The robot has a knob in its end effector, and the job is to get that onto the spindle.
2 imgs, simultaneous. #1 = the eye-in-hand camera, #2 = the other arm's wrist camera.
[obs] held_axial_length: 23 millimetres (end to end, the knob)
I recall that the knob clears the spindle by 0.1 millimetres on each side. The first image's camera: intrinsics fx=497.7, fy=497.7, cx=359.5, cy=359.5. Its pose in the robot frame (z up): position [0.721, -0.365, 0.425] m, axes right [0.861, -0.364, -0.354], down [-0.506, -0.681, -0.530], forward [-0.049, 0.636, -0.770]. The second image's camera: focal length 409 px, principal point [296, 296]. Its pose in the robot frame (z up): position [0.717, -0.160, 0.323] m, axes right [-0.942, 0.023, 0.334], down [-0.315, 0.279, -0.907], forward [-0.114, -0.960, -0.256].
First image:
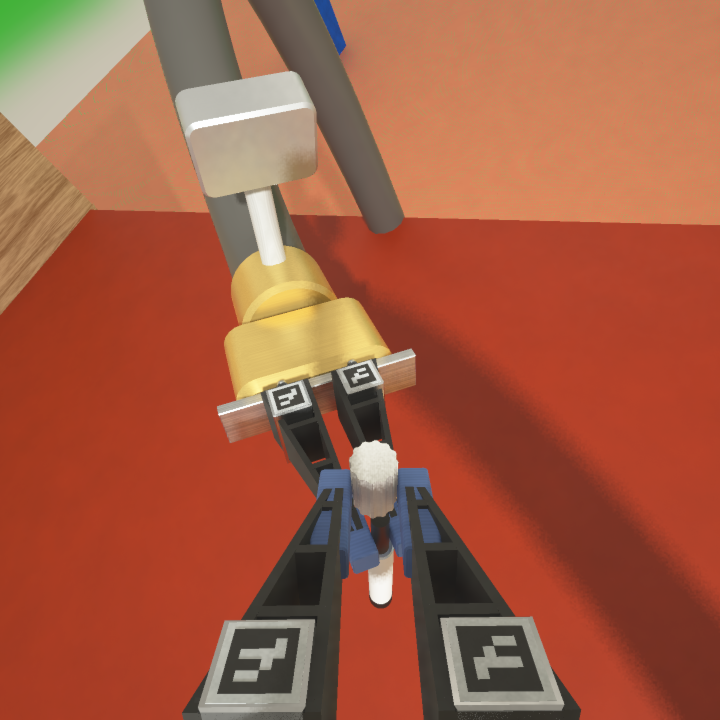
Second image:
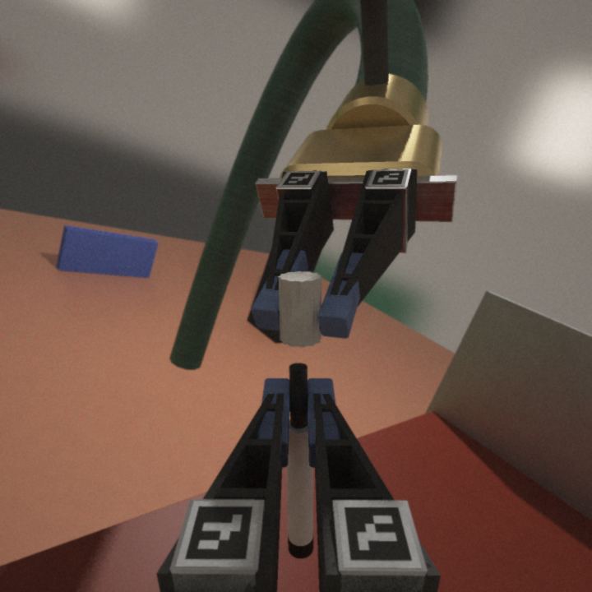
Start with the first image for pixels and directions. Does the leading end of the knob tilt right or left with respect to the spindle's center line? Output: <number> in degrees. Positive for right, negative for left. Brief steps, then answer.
Leading end at [374, 497]
20 mm back along its center line: [373, 466]
If it were straight, that would be at [373, 466]
The difference has a component of 0.1 px left
At about 3.35 px/mm, that's 0.1 / 3.35 = 0.0 mm
Its rear end leans asin(0.0 / 20) = 0° that way
=> 0
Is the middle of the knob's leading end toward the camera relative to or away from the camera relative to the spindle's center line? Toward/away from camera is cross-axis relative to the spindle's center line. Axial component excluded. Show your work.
The first image: leading end at [374, 497], spindle at [380, 518]
The second image: leading end at [300, 339], spindle at [298, 366]
Let g be the gap along the axis, d the offset away from the first image's camera, and s the offset to the right in the first image
s ≈ -1.7 mm
In the first image it looks 6.5 mm out along the axis: 0.42 g + 0.91 d + 0.01 s = 6.5
In the second image it looks 9.6 mm out along the axis: 0.9 g - 0.41 d + 0.15 s = 9.6
Solving: g = 11.7 mm, d = 1.7 mm
=> Away
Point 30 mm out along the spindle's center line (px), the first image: [379, 474]
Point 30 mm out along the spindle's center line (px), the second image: [297, 287]
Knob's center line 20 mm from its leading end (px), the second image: [300, 284]
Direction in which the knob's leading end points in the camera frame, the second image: [0.01, 0.96, 0.28]
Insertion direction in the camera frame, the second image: [0.01, 0.96, 0.28]
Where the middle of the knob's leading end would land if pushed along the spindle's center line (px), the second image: [301, 369]
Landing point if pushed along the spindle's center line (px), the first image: [375, 513]
